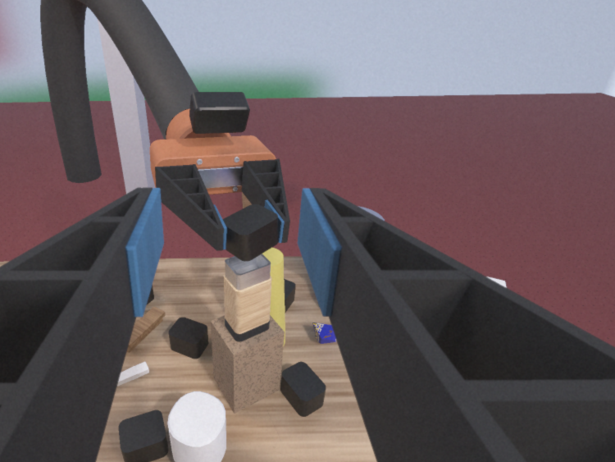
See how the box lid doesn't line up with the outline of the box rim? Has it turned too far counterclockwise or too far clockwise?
counterclockwise
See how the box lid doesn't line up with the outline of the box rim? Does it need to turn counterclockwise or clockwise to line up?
clockwise
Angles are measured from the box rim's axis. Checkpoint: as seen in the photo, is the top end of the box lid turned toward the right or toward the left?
left
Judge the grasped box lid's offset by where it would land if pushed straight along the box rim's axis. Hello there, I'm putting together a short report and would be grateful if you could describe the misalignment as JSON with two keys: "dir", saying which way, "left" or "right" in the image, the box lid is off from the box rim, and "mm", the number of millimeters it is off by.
{"dir": "right", "mm": 2.4}
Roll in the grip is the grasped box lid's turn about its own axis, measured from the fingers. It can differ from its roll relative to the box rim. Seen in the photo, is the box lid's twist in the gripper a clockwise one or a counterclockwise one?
It's a counterclockwise twist.
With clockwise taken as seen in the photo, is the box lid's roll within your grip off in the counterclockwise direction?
Yes
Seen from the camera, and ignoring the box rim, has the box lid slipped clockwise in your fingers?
No
